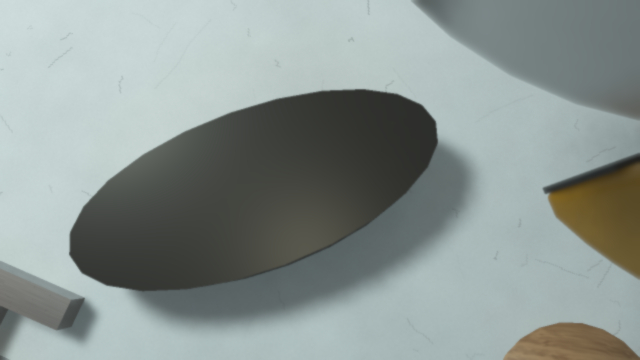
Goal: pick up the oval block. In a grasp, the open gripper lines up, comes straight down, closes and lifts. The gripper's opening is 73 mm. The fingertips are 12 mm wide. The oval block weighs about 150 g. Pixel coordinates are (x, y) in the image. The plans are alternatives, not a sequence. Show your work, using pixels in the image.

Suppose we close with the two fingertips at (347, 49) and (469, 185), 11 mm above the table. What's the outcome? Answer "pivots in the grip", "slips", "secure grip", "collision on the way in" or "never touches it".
Way in: clear.
The fingers overlap it by 16 mm from their tips.
They meet a corner or a slope.
That's too steep for friction to hold.
Answer: slips

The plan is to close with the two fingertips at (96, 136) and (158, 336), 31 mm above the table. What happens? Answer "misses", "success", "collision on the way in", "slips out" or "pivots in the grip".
Way in: clear.
Between the pads: nothing. They close 4 mm short of it.
Answer: misses

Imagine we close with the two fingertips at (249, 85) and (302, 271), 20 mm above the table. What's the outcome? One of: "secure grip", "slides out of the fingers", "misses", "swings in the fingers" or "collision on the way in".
Way in: clear.
The fingers overlap it by 7 mm from their tips.
Width at the pads: 58 mm
Once gripped, the pads press on it head-on.
Weight: about 150 g
Center of mass: (260, 192), 7 mm horizontally from the middle of where it's gripped
The pads can hold that.
Answer: secure grip
